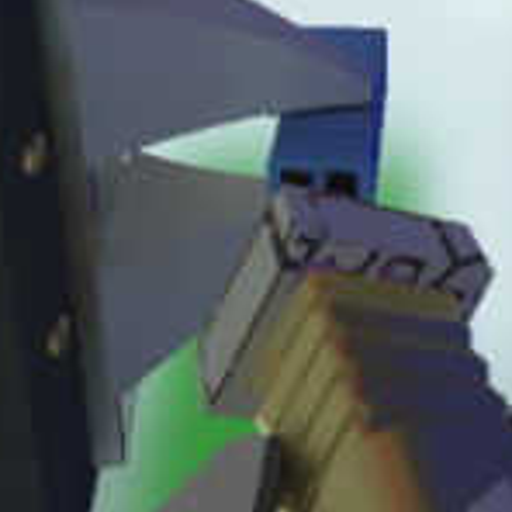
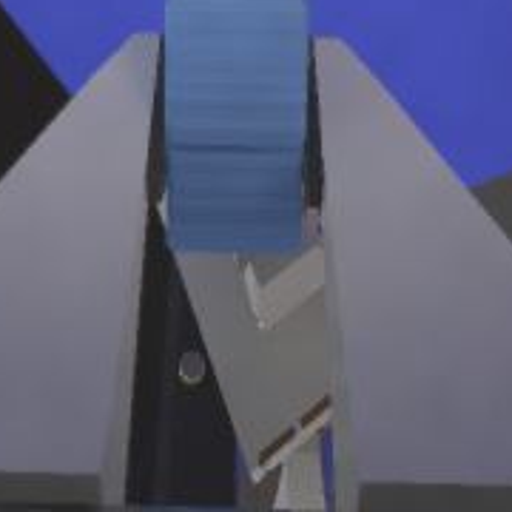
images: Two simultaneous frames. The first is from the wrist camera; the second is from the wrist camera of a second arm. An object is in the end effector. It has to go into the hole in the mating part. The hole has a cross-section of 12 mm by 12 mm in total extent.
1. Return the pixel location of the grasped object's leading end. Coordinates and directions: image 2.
[272, 228]
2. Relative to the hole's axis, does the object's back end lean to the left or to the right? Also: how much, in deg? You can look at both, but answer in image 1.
right, 21°
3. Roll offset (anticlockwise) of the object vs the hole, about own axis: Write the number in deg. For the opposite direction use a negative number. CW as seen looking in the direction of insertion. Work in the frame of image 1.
-28
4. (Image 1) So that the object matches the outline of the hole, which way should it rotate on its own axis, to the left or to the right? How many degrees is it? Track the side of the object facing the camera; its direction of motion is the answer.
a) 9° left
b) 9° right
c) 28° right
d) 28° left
d
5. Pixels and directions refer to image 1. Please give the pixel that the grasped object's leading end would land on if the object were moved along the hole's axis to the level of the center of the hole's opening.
[319, 176]
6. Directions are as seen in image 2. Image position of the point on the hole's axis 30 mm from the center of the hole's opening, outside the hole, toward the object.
[231, 355]
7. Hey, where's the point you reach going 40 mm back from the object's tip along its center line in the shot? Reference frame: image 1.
[399, 462]
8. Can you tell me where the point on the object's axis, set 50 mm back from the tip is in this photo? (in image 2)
[288, 321]
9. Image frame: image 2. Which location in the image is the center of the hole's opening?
[234, 180]
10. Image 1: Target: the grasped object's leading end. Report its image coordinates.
[312, 216]
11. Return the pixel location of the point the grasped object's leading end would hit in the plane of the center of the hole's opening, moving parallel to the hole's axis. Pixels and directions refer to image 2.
[273, 181]
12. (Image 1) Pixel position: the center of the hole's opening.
[319, 202]
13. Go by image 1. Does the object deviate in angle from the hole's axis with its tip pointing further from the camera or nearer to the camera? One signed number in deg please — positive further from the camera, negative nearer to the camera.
9
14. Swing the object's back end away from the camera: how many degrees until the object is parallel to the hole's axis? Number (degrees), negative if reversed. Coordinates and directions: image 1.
9
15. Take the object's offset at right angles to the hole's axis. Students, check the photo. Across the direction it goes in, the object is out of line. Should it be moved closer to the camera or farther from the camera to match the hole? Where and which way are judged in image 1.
Farther
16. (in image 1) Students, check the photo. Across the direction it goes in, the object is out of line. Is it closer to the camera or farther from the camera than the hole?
Closer
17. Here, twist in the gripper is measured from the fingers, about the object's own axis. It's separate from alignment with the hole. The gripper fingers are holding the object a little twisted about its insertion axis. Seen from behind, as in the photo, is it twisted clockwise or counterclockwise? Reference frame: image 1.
Clockwise
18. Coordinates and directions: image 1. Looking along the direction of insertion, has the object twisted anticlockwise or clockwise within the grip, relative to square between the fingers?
clockwise
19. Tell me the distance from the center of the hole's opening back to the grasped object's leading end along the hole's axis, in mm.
7.7 mm
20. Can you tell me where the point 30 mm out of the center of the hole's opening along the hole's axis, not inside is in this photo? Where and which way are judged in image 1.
[287, 385]
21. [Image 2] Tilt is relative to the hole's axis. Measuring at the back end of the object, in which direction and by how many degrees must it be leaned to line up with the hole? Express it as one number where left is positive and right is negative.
+4°
